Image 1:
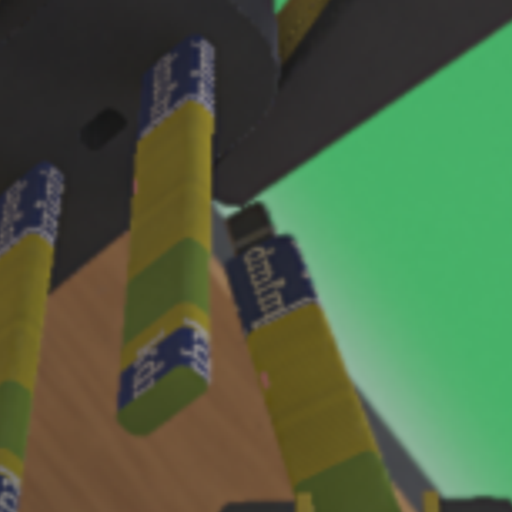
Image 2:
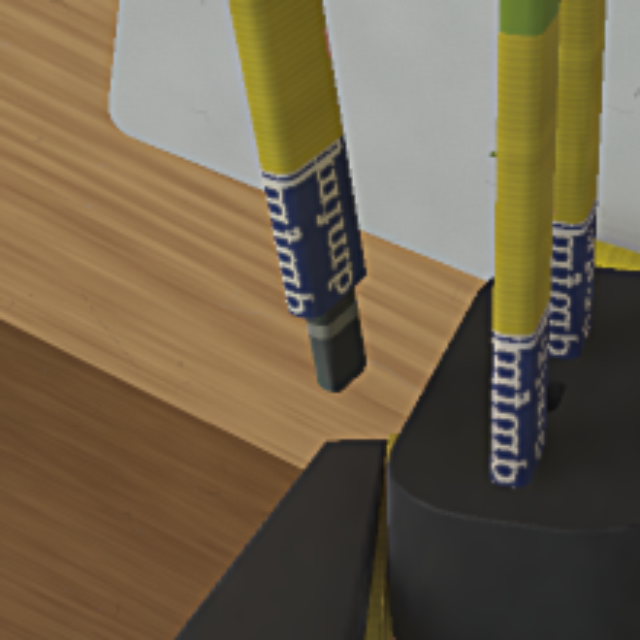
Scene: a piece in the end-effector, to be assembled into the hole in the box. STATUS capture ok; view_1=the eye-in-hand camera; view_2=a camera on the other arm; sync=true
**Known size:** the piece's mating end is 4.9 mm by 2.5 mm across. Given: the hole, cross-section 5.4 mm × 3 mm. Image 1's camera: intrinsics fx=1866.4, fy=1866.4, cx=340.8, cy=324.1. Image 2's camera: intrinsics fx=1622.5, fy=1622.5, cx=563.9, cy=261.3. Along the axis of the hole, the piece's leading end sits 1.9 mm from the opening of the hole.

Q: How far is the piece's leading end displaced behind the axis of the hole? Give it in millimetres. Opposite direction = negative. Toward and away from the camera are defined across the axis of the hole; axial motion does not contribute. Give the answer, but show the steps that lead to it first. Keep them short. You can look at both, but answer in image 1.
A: Image 1: tip at (246, 215), hole at (101, 129)
Image 2: tip at (343, 377), hole at (545, 395)
Let g be the gap along the axis, d the offset away from image 1's camera, and s the offset to the right in image 1
s ≈ 15.4 mm
In image 1 it looks 7.2 mm out along the axis: 0.5 g + 0.86 d - 0.07 s = 7.2
In image 2 it looks 1.0 mm out along the axis: 0.86 g + 0.42 d - 0.27 s = 1.0
Solving: g = 1.8 mm, d = 8.6 mm
Final answer: 8.6
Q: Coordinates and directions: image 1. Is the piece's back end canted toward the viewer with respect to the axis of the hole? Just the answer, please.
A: yes
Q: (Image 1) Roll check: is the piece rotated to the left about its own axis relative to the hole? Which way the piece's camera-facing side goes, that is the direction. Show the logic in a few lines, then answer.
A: Across its tip, its midline runs from (228, 224) to (265, 206)
Matched to the hole, that would run from (231, 229) to (261, 202)
So it's rolled about 19° to the right
Final answer: no
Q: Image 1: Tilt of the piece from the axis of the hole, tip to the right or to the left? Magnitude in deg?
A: left, 9°
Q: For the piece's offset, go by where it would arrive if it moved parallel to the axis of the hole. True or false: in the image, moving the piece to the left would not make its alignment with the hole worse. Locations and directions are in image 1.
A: True
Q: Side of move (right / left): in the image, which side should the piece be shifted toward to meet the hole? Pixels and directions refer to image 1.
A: Left
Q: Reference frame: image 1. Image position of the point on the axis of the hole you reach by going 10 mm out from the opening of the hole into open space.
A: (96, 179)
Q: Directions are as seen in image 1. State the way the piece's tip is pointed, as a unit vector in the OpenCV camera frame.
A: [-0.21, -0.53, 0.82]
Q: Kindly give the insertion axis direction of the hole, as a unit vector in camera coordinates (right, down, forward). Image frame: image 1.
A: [-0.05, -0.58, 0.81]
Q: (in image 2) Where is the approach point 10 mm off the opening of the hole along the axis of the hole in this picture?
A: (548, 293)
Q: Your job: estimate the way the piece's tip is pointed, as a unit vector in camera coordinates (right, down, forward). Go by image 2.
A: [0.07, 0.83, 0.55]
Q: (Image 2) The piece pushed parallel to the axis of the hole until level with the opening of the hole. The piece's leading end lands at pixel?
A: (344, 396)
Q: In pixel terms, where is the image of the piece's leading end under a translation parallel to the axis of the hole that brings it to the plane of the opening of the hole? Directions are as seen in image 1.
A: (246, 206)
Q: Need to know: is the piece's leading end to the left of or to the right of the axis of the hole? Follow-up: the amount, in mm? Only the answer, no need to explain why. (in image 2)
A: left, 17.5 mm
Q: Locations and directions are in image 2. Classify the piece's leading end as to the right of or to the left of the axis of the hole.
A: left
